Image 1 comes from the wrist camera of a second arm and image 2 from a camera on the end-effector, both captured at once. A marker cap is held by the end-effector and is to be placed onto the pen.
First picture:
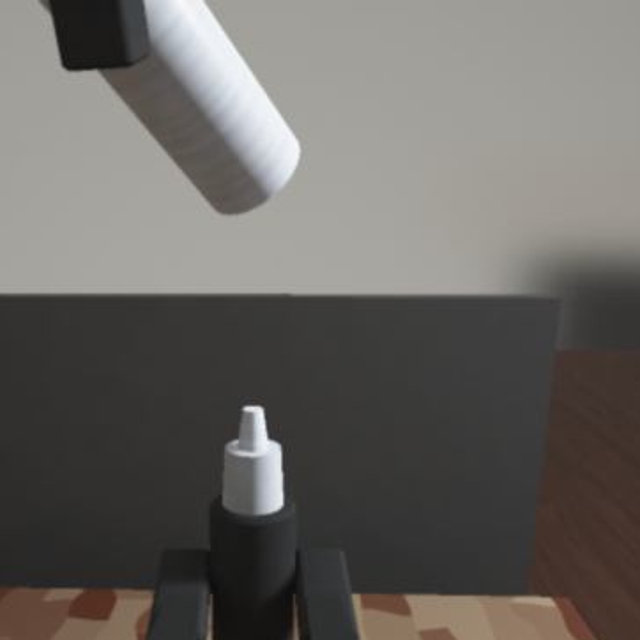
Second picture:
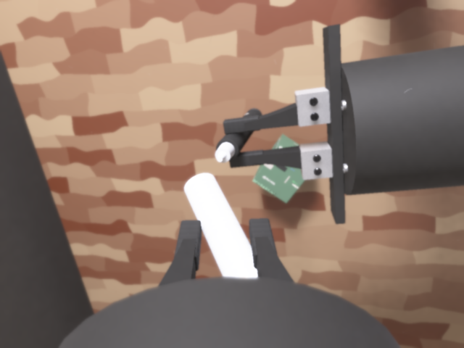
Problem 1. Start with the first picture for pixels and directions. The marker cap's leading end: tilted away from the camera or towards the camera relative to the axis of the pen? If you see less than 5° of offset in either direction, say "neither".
away

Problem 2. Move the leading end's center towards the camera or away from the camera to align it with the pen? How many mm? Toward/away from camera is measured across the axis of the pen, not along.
away, 0.4 mm
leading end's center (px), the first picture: [254, 175]
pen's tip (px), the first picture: [252, 408]
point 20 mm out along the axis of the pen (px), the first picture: [252, 268]
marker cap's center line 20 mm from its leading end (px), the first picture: [161, 51]
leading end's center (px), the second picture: [199, 184]
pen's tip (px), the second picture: [219, 159]
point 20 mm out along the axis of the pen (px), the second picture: [207, 174]
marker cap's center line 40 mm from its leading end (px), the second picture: [240, 267]
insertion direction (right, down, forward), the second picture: [0.24, -0.38, 0.89]
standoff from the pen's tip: 32.2 mm
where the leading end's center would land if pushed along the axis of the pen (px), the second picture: [220, 158]
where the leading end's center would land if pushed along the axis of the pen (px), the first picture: [254, 409]
